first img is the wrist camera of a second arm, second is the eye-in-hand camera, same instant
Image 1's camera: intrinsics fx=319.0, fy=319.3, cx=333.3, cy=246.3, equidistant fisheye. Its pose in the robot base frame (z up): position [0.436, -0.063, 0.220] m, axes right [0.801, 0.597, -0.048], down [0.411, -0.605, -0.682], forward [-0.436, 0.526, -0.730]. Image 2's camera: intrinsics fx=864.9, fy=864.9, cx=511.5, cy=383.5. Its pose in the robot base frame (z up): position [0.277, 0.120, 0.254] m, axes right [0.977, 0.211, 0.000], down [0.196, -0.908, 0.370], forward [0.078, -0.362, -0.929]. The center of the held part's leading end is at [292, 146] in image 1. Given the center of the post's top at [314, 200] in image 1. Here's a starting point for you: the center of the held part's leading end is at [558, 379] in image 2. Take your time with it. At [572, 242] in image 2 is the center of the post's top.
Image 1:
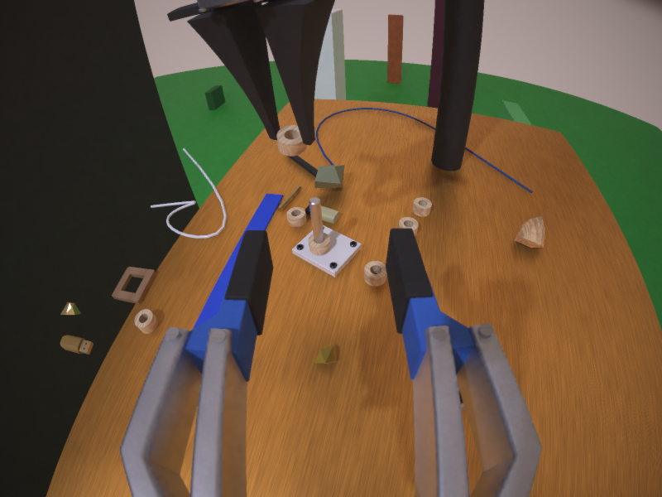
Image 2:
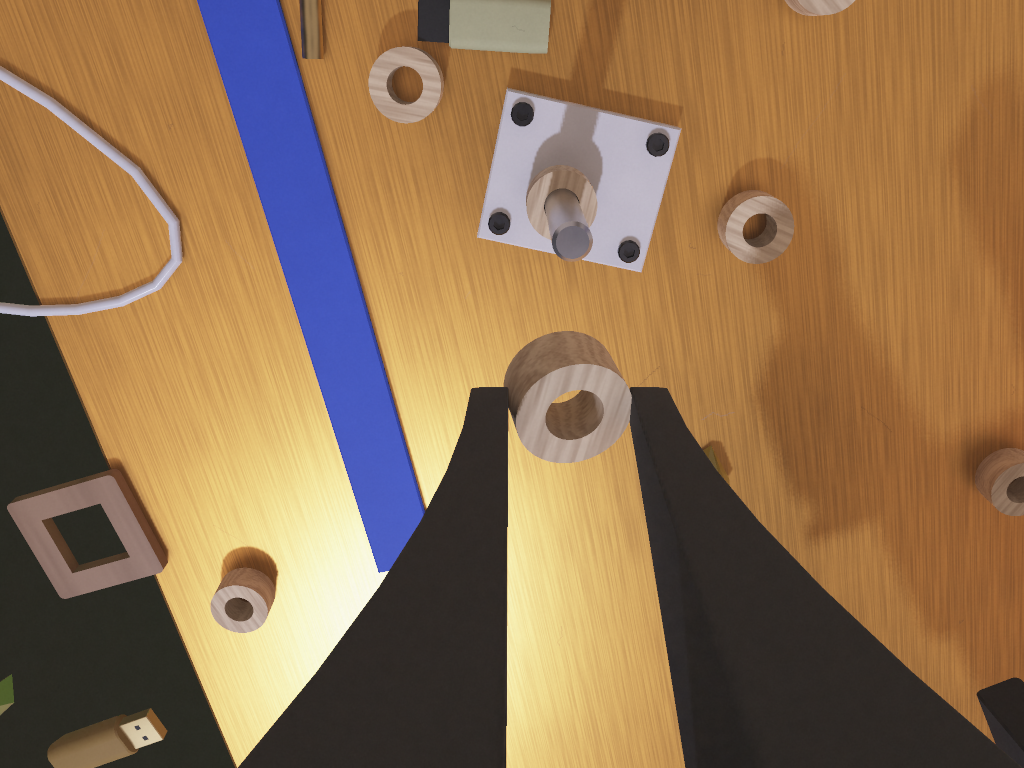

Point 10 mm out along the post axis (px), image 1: [313, 190]
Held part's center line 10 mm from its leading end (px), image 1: [291, 135]
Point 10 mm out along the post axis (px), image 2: [575, 252]
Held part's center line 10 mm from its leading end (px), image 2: [573, 412]
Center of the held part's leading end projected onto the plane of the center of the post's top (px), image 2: [546, 293]
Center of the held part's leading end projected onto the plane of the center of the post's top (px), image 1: [301, 207]

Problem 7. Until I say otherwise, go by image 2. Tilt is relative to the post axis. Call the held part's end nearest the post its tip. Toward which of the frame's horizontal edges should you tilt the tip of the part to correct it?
Toward the bottom edge

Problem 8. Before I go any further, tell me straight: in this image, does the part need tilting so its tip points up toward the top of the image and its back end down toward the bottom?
No

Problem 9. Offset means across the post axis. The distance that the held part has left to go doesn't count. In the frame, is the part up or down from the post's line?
It's down from the line in the frame.

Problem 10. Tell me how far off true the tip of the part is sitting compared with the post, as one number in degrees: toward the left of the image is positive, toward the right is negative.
11°

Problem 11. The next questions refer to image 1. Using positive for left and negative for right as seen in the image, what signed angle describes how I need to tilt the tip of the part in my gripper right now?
-3°
